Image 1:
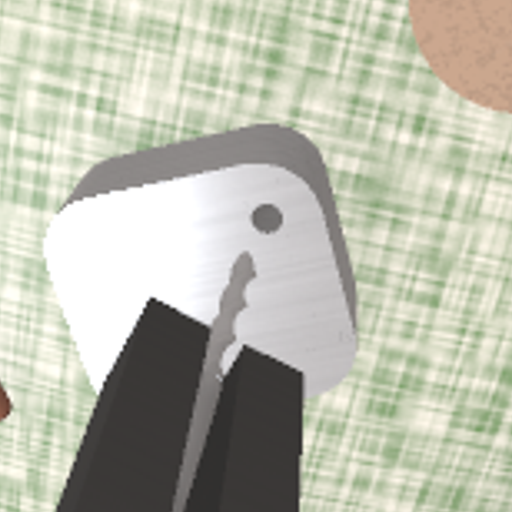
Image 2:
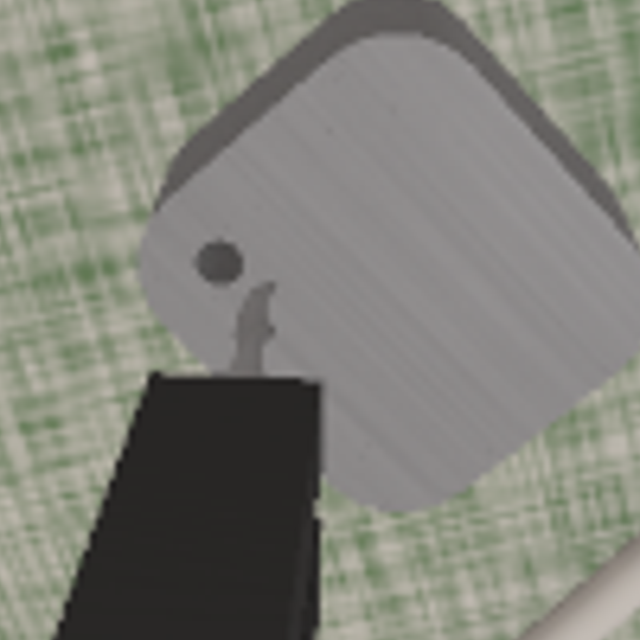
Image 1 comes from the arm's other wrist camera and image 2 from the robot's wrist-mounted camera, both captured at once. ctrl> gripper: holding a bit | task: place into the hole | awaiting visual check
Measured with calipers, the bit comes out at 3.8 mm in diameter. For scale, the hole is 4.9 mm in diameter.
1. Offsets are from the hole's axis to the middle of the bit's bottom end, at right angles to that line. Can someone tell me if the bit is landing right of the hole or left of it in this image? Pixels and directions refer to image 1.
It's landing left of it.
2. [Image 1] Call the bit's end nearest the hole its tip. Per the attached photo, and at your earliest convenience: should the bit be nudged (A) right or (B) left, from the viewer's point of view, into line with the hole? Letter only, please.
A
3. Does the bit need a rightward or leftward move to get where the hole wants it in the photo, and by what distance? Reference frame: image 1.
Rightward, 1 mm
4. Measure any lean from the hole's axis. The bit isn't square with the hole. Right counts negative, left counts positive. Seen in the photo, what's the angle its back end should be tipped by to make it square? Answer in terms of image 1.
-3°
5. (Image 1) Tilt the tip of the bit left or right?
Left
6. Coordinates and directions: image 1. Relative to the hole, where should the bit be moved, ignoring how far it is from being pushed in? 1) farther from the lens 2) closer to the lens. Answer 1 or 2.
2
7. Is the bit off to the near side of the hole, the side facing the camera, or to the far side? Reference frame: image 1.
far
